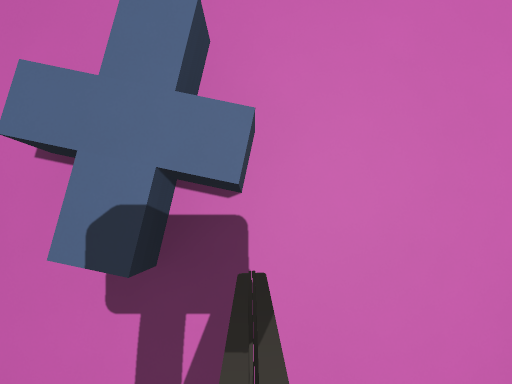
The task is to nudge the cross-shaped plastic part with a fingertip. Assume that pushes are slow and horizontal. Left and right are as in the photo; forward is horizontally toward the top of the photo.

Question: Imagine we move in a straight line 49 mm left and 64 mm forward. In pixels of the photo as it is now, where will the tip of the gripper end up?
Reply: (96, 75)

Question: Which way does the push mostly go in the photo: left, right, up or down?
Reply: up

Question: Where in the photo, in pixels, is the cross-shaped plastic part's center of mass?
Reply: (142, 132)

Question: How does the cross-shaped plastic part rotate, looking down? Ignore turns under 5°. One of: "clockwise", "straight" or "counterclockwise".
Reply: straight
